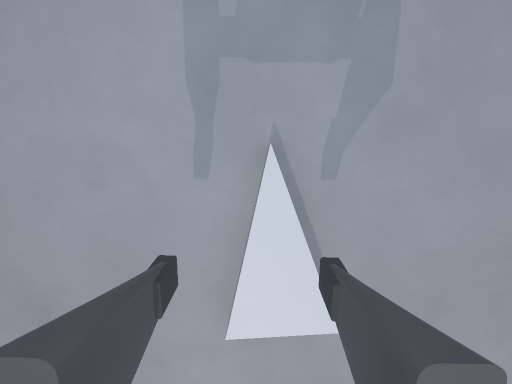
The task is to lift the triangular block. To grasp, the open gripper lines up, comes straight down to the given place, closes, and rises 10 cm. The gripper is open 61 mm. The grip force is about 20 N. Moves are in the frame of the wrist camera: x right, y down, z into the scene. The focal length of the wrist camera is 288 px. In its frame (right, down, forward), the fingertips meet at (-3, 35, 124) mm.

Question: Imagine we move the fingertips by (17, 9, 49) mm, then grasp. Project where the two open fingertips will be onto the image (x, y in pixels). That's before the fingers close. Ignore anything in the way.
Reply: (227, 262) and (328, 264)

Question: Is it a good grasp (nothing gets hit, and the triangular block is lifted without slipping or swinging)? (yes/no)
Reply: yes
